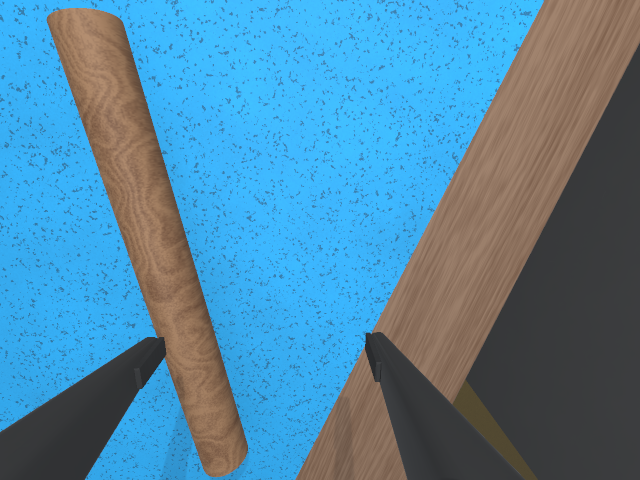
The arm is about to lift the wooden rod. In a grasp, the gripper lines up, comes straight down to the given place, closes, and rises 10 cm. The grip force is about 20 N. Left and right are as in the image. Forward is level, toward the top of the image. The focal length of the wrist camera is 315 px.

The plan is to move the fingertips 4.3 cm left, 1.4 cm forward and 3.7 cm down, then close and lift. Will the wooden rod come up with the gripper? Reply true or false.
true

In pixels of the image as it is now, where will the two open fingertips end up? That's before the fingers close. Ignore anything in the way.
[98, 270] and [255, 268]
